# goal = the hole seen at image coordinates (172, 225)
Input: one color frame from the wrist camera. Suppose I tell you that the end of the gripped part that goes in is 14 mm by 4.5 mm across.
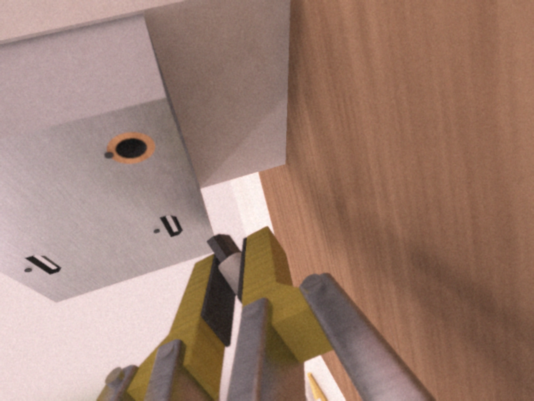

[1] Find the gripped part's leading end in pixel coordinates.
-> (219, 237)
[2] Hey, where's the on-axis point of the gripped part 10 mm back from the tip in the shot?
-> (235, 261)
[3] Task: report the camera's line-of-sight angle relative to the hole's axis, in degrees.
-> 60
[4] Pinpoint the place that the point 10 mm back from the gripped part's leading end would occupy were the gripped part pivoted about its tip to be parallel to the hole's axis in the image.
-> (227, 263)
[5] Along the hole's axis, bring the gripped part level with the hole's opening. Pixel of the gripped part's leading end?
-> (215, 226)
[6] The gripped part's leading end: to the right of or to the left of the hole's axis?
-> right
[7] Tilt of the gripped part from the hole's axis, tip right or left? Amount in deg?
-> 18 degrees left
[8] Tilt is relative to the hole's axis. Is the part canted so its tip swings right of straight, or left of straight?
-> Left
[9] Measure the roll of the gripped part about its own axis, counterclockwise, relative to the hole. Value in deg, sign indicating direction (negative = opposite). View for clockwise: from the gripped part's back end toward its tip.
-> +22
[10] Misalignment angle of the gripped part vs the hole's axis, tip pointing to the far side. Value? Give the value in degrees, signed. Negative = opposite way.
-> -11
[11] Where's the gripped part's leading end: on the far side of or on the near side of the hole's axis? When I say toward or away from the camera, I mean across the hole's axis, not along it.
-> far side
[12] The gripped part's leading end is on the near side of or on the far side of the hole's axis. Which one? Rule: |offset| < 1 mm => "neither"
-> far side
